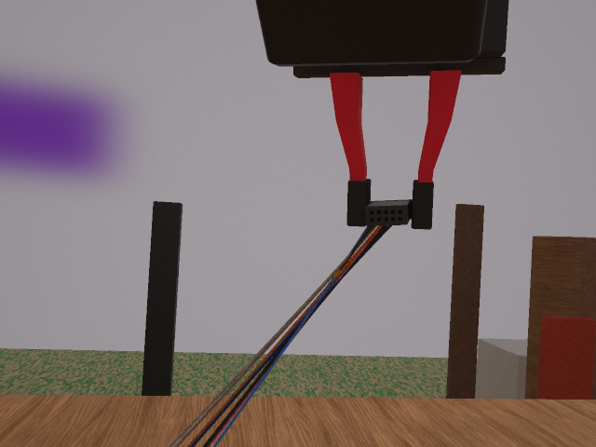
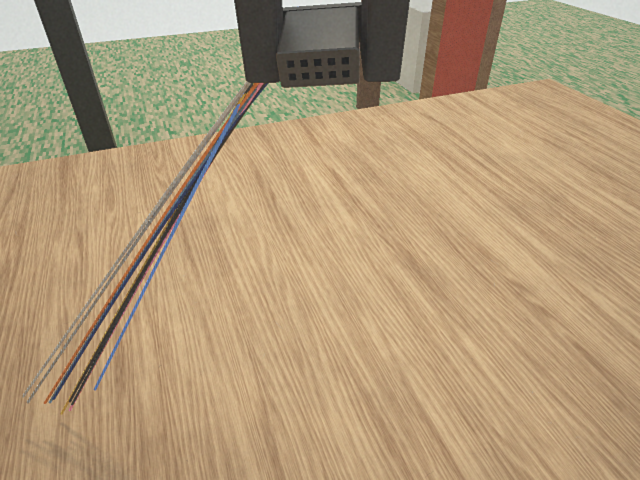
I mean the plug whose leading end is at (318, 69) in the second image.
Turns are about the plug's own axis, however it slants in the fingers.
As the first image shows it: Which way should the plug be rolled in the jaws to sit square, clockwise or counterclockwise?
Clockwise
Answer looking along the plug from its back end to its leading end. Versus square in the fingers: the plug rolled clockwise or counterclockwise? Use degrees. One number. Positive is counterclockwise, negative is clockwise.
-5
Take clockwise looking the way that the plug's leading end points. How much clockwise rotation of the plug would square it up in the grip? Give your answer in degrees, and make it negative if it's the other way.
-5
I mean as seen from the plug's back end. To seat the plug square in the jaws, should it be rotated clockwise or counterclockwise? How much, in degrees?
Counterclockwise, 5°
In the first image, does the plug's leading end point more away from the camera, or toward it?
Toward
